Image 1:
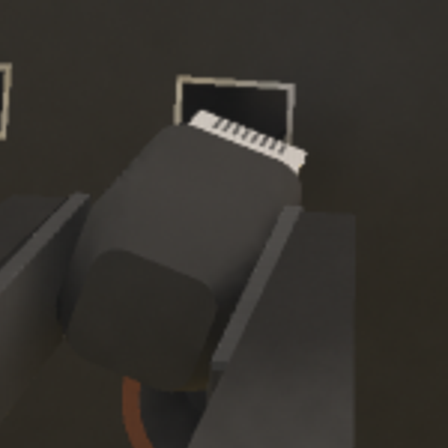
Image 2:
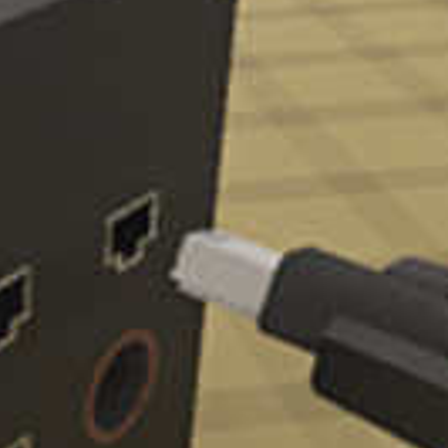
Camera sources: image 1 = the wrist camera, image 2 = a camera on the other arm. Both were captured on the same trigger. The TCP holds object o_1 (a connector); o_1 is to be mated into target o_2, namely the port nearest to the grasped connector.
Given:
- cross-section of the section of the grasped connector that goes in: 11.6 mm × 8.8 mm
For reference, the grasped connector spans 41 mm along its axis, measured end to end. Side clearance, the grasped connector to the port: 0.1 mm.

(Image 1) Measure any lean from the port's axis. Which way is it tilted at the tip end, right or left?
left
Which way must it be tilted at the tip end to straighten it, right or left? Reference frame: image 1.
right
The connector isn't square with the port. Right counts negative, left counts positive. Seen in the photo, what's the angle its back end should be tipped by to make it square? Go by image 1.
4°
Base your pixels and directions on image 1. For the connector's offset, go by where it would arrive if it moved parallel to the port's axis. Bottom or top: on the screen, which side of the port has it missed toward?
bottom
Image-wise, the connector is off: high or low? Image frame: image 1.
Low
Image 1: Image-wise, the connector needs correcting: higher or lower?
Higher
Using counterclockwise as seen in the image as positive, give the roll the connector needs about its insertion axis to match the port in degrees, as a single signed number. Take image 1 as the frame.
19
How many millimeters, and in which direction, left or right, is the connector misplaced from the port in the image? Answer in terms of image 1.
3 mm, right
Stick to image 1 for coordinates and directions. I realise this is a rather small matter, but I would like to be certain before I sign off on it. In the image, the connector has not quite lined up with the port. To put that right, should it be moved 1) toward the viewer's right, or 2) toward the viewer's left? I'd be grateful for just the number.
2
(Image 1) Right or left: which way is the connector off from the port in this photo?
It's off to the right.
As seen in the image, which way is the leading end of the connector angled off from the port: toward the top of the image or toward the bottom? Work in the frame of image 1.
top
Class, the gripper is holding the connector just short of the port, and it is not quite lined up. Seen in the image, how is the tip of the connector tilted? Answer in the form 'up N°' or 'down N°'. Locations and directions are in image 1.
up 5°
